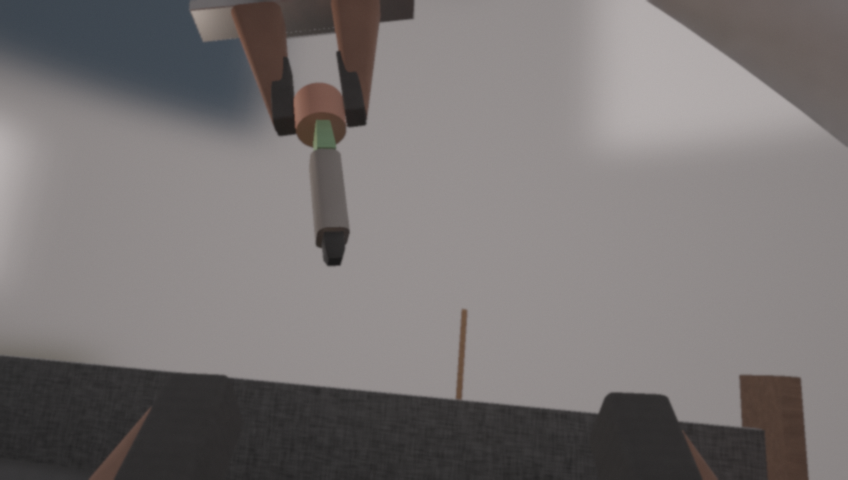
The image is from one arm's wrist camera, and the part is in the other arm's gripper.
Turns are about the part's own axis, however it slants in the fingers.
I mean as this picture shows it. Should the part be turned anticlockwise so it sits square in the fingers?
Yes
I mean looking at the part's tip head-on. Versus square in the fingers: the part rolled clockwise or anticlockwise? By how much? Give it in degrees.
Clockwise, 13 degrees
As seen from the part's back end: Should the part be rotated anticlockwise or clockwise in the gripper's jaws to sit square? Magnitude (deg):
Clockwise, 13 degrees
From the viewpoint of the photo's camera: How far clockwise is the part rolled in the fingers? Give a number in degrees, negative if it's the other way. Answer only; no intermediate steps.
13
